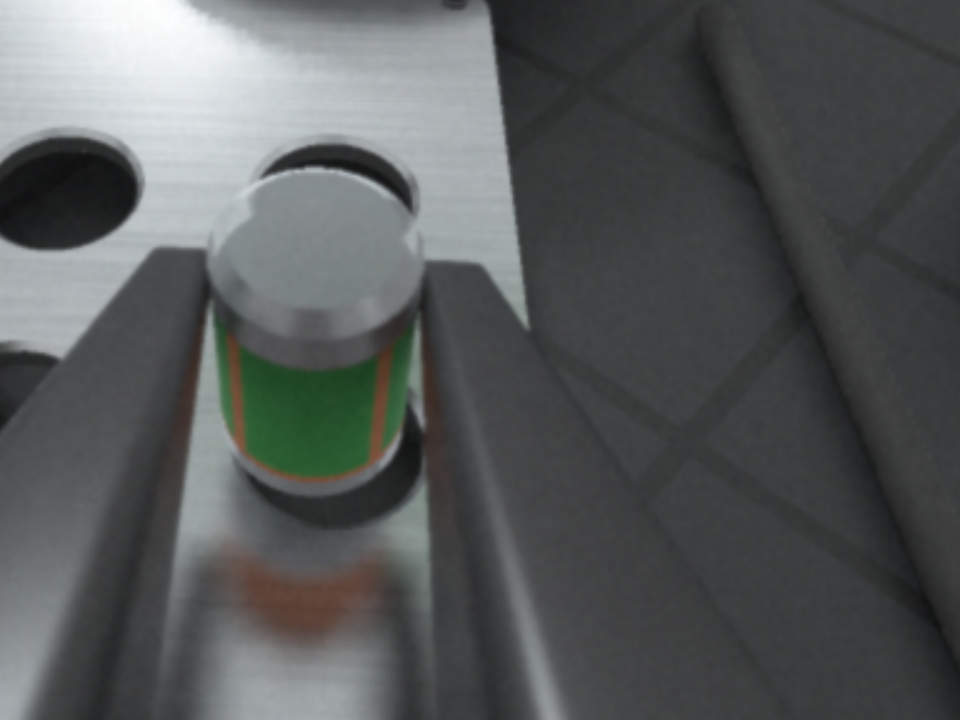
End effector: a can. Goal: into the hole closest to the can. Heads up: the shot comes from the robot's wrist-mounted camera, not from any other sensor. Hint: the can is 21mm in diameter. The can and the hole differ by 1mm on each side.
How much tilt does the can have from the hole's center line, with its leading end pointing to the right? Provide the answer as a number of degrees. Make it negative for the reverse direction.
1
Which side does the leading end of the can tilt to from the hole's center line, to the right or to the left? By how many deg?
1° right
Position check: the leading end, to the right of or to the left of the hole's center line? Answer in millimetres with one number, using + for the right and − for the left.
-2.4
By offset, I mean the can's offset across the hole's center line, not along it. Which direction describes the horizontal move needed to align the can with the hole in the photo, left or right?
Right
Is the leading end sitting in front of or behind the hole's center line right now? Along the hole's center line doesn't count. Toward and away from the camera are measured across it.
In front
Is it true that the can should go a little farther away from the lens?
Yes
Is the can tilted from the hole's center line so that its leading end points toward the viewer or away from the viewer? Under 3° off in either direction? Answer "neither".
neither
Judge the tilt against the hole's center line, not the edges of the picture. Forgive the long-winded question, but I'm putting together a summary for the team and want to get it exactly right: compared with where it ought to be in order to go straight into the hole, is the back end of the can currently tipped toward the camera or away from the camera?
Toward
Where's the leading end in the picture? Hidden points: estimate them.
(311, 422)
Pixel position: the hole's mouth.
(331, 436)
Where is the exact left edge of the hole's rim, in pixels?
(238, 428)
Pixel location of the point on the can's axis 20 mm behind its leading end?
(313, 325)
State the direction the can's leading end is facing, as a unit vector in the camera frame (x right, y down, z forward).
[0.05, 0.65, 0.76]
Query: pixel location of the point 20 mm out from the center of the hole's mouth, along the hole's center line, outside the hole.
(338, 341)
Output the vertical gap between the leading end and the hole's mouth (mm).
6.7
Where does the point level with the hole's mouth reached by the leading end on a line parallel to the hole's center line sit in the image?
(310, 451)
